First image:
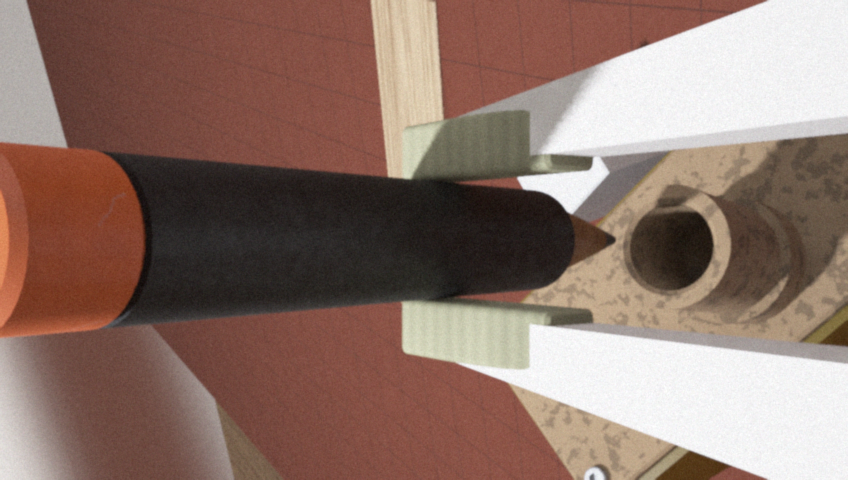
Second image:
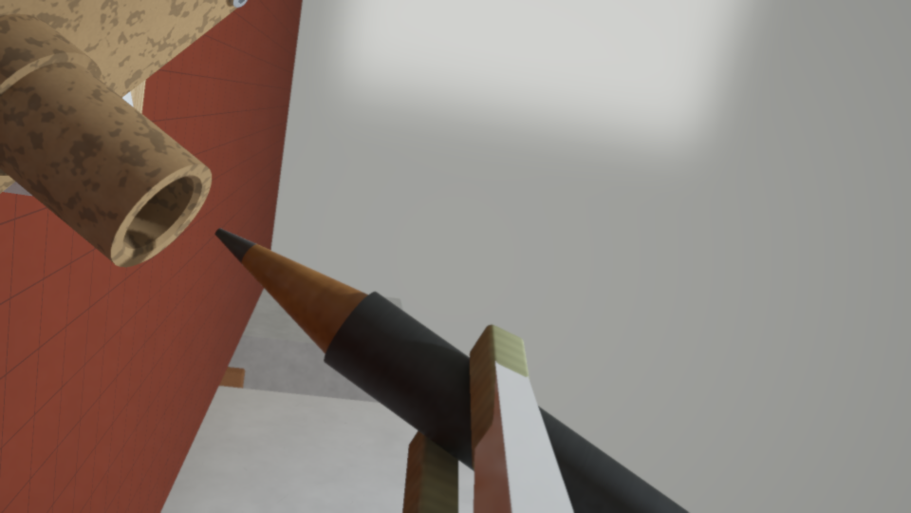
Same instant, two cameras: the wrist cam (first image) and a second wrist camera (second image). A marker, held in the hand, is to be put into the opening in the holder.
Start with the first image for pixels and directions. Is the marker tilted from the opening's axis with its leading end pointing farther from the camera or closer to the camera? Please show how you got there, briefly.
Leading end at [612, 239]
50 mm back along its center line: [469, 239]
If it were straight, that would be at [460, 207]
The difference has a component of 14.9 px closer to the camera
At about 5.58 px/mm, that's 14.9 / 5.58 = 2.7 mm
Its back end leans asin(2.7 / 50) = 3° that way, so its leading end points farther from the camera
=> Farther

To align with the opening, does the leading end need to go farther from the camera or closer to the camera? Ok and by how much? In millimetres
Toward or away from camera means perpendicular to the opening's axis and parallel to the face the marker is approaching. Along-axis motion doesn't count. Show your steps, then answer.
The first image: leading end at [612, 239], opening at [668, 246]
The second image: leading end at [217, 231], opening at [163, 216]
Let g be the gap along the axis, d the offset away from the first image's camera, and s the offset downward in the first image
s ≈ 1.1 mm
In the first image it looks 10.3 mm out along the axis: 0.4 g + 0.92 d - 0.01 s = 10.3
In the second image it looks 9.0 mm out along the axis: 0.92 g + 0.35 d - 0.15 s = 9.0
Solving: g = 6.8 mm, d = 8.2 mm
=> 8.2 mm closer

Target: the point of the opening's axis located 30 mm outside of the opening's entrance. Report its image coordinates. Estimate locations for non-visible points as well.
[595, 230]

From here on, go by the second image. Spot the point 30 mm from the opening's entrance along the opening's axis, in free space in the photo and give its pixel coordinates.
[290, 320]

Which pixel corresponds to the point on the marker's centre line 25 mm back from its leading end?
[321, 305]

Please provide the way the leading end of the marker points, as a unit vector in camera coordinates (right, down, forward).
[-0.82, -0.56, 0.13]

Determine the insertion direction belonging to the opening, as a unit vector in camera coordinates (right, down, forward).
[-0.78, -0.62, 0.06]

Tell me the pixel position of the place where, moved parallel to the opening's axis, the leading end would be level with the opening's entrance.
[191, 209]

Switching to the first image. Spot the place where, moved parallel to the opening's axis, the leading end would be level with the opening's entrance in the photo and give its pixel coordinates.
[627, 243]
